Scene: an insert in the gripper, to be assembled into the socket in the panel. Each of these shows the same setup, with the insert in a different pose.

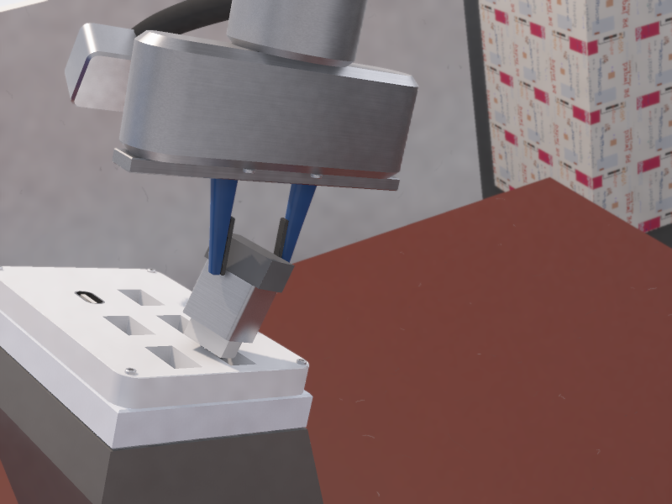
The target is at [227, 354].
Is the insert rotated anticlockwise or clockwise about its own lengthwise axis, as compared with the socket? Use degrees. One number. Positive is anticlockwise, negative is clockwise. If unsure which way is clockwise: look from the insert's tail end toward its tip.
+19.3

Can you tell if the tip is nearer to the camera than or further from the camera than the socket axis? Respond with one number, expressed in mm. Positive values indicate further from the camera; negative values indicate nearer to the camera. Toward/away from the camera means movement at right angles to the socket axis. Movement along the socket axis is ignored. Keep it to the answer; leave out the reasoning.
-3

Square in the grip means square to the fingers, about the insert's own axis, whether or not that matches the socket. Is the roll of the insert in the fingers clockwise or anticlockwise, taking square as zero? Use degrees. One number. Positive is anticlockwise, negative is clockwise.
+22.1

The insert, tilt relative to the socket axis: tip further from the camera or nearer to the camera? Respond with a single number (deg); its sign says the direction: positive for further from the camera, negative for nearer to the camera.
-4.7
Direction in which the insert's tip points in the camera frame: [-0.44, 0.90, 0.09]
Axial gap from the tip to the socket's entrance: 3 mm

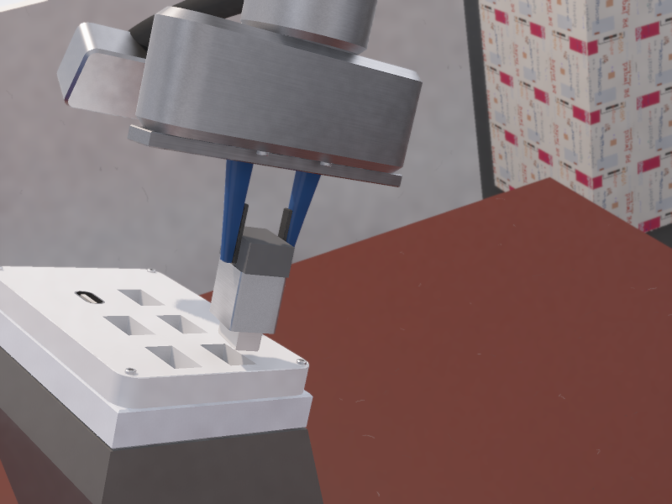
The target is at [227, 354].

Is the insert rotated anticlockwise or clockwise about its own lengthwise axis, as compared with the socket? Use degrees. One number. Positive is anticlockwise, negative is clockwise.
-13.2

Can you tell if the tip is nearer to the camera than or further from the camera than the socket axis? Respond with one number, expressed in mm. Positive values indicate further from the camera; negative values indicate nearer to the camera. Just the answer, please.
-4

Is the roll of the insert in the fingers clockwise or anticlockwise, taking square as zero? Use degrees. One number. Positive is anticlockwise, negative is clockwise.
-13.2

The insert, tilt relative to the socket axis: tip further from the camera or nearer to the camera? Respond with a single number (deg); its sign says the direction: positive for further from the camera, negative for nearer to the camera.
0.0
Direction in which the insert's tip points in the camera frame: [-0.21, 0.96, 0.20]
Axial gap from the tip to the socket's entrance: 8 mm

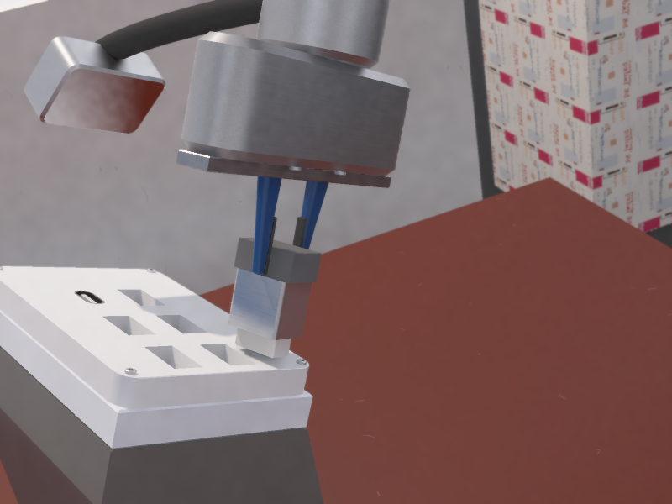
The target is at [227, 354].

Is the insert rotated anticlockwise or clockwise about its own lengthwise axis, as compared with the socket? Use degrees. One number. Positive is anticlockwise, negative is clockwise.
+14.7

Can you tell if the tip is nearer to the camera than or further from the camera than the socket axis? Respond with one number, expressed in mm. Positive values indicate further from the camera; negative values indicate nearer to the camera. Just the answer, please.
+7

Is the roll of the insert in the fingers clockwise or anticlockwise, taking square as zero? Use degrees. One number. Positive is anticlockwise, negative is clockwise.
0.0

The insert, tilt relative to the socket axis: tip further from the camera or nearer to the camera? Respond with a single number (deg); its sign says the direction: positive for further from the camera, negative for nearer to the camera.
-3.9
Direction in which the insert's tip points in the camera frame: [-0.18, 0.97, 0.13]
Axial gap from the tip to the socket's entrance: 2 mm

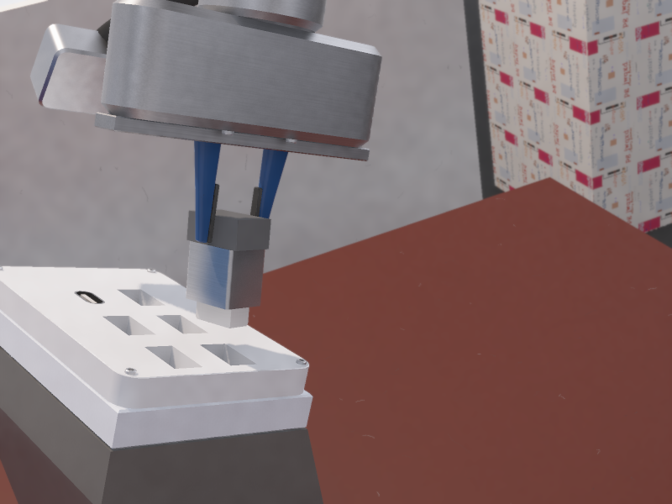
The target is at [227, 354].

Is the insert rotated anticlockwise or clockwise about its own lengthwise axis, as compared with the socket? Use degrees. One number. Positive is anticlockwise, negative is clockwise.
+9.0

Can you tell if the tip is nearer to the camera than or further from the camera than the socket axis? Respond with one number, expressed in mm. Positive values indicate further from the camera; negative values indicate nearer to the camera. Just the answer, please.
+7

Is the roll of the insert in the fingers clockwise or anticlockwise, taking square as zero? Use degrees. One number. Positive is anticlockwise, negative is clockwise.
+8.9

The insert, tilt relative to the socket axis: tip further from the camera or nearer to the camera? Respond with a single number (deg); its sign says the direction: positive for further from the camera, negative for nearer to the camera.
-4.0
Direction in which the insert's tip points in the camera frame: [-0.09, 0.99, 0.14]
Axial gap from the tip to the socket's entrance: 12 mm

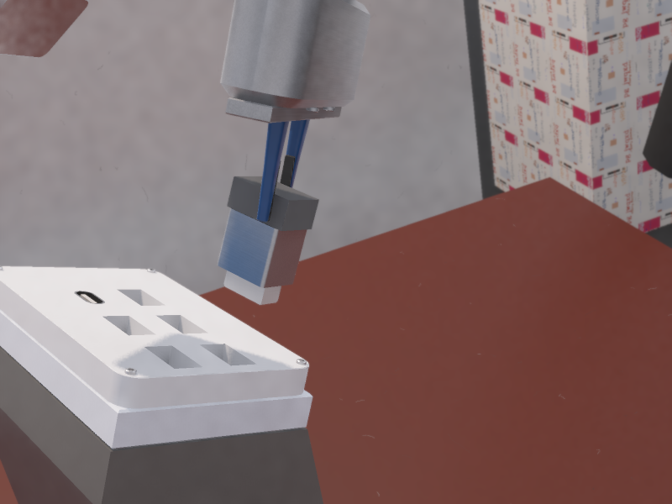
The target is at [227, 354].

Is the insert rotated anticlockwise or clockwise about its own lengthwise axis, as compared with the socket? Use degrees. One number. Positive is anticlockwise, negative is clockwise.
+13.3

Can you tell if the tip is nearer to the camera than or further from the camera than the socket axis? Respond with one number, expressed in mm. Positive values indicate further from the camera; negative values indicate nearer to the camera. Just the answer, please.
-5

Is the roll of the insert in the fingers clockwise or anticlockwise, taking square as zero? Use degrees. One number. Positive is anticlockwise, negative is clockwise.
-25.8

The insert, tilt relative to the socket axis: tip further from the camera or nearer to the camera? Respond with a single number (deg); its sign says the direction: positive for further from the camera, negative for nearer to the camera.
+3.3
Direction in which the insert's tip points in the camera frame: [-0.25, 0.94, 0.25]
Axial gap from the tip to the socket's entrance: 30 mm

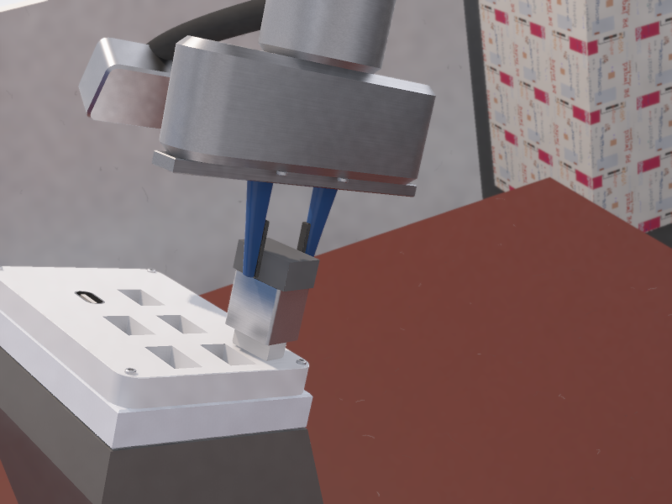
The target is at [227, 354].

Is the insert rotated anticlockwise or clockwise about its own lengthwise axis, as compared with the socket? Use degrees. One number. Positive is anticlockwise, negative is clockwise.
+11.1

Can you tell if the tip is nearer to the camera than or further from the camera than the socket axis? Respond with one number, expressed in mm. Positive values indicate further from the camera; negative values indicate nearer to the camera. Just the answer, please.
+11

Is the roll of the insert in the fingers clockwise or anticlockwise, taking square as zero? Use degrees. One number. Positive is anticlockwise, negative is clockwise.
+11.1

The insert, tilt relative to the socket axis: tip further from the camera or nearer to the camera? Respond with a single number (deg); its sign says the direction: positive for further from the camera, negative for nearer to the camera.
+2.4
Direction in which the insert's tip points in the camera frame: [-0.22, 0.95, 0.24]
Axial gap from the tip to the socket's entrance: 1 mm

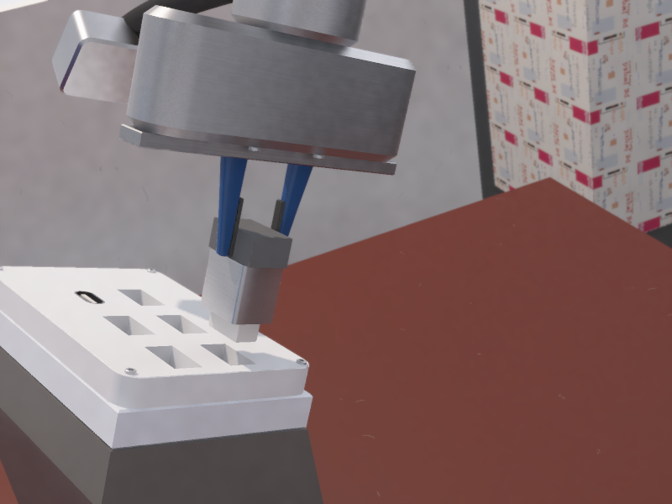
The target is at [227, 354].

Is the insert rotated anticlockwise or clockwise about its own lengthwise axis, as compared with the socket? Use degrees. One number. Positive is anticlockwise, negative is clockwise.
0.0

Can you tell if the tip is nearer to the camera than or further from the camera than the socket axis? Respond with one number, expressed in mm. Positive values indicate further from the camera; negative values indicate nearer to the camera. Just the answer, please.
0

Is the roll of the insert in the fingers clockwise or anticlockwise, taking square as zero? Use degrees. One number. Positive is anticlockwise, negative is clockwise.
0.0

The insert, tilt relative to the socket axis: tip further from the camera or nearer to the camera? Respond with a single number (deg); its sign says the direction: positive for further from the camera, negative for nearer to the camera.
0.0
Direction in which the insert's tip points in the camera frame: [-0.21, 0.96, 0.20]
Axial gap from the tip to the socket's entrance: 10 mm

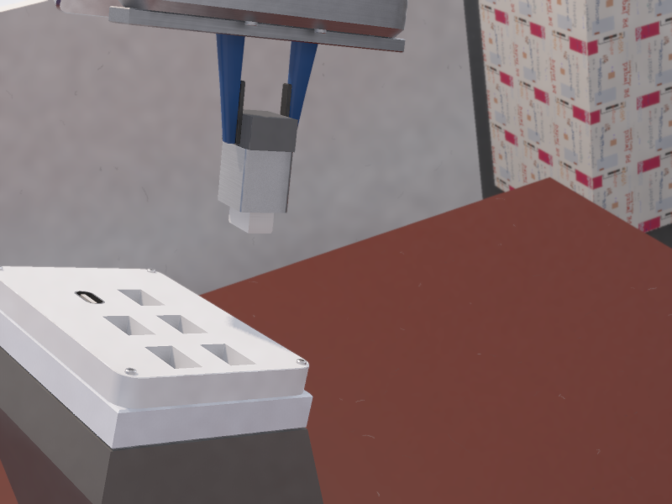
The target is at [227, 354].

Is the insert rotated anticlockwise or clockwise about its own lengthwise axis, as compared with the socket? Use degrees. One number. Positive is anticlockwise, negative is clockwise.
-12.4

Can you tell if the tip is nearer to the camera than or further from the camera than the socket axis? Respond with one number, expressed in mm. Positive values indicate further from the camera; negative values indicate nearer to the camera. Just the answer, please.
-6

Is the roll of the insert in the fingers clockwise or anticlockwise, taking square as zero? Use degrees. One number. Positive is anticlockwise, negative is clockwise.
-10.7

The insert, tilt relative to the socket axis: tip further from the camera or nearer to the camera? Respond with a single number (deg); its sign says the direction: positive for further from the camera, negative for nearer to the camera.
+0.3
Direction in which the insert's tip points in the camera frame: [-0.11, 0.97, 0.21]
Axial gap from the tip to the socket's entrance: 59 mm
